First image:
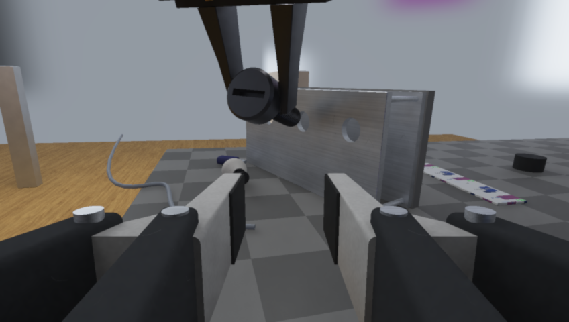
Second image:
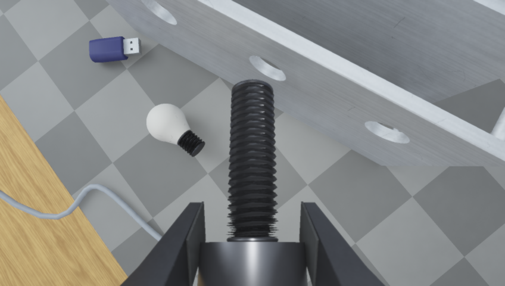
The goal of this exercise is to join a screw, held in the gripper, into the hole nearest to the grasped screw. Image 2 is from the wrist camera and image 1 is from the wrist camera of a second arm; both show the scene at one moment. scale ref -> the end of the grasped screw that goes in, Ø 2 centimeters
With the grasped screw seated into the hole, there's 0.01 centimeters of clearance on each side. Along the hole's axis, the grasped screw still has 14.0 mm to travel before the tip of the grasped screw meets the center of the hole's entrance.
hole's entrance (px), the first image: [302, 121]
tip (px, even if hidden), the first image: [291, 117]
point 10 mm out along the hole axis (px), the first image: [294, 122]
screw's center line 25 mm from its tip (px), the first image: [281, 111]
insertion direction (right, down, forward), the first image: [0.82, -0.13, 0.56]
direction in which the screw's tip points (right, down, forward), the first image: [0.39, 0.06, 0.92]
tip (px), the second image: [252, 90]
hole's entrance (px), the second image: [267, 68]
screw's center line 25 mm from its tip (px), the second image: [252, 141]
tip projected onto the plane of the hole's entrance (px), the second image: [267, 64]
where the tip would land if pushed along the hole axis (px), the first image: [302, 116]
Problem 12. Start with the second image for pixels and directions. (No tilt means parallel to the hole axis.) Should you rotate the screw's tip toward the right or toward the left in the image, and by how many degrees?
Toward the right, 25°
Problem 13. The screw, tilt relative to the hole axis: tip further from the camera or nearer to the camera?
further
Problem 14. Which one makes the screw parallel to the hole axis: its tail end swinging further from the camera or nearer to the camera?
further
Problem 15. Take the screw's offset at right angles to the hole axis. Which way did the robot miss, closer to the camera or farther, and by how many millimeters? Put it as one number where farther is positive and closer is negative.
-5 mm
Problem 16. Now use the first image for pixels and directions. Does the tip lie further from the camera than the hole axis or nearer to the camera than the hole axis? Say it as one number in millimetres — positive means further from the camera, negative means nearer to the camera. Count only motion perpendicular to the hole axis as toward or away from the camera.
-1
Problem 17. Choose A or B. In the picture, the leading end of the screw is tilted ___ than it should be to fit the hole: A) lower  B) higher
A
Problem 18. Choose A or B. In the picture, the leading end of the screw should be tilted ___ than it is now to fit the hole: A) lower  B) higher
B
